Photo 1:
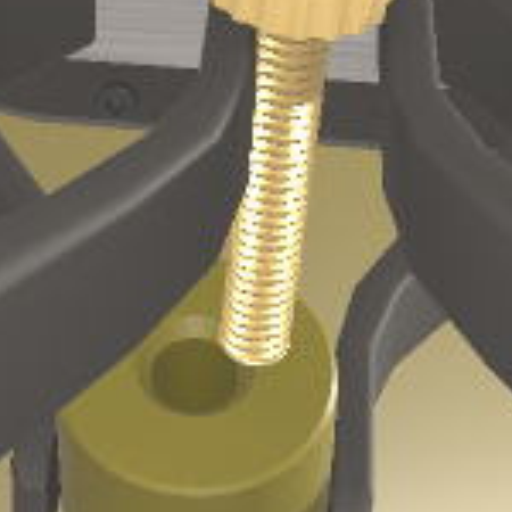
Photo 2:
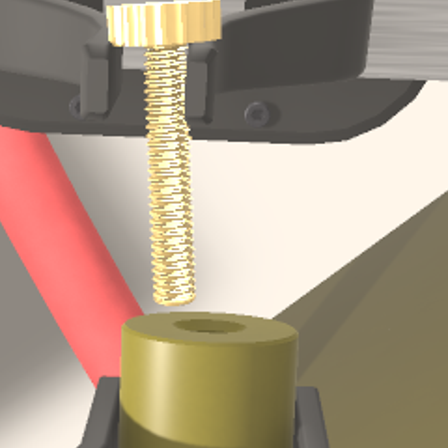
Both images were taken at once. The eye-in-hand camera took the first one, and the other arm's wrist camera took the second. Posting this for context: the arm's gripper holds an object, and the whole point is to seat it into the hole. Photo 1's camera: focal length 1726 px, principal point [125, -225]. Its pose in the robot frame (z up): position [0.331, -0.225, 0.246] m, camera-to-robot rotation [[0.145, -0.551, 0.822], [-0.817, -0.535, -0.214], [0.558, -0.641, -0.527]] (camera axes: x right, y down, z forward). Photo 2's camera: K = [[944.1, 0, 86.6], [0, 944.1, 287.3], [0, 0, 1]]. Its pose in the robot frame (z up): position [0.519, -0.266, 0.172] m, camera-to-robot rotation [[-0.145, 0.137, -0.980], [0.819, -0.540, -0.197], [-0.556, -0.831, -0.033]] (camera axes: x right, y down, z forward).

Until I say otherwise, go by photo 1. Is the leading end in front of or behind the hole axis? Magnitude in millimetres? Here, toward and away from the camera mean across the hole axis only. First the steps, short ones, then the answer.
Photo 1: leading end at [253, 343], hole at [195, 364]
Photo 2: leading end at [174, 299], hole at [209, 325]
Let g be the gap along the axis, d the offset away from photo 1's camera, and s the offset to the right in photo 1
s ≈ 4.1 mm
In photo 1 it looks 1.5 mm out along the axis: 0.61 g + 0.79 d - 0.02 s = 1.5
In photo 2 it looks 2.8 mm out along the axis: 0.98 g - 0.18 d - 0.01 s = 2.8
Solving: g = 2.9 mm, d = -0.2 mm
Final answer: 0.2 mm in front

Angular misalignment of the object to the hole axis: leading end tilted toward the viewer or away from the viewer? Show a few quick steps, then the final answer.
If it were straight, the object would be seen about 38° from end-on
It's seen about 48° from end-on
Its rear end leans 48 - 38 = 10° away from the viewer, so its leading end points toward the viewer
Final answer: Toward

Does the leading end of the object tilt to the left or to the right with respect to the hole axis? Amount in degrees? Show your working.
Leading end at [253, 343]
20 mm back along its center line: [283, 107]
If it were straight, that would be at [260, 140]
The difference has a component of 23.4 px to the right
At about 15.46 px/mm, that's 23.4 / 15.46 = 1.5 mm
Its rear end leans asin(1.5 / 20) = 4° that way, so its leading end points to the left
Final answer: 4 degrees left

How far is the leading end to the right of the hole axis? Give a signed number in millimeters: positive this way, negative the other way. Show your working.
Leading end at [253, 343], hole at [195, 364]
Gap along the axis ≈ 2.9 mm
Pushed straight in, it lands at [252, 369]
Its miss has a component of 57.7 px to the right
Scale that way ≈ 14.01 px/mm
Offset = 57.7 / 14.01 = 4.1 mm
Final answer: 4.1
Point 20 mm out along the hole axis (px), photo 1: [196, 167]
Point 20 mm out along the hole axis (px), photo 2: [216, 151]
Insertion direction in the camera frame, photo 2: [-0.02, 0.99, 0.14]
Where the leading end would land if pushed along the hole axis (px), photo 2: [173, 324]

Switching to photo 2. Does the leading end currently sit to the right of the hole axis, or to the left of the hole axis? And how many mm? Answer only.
4.1 mm left

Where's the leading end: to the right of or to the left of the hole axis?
Left
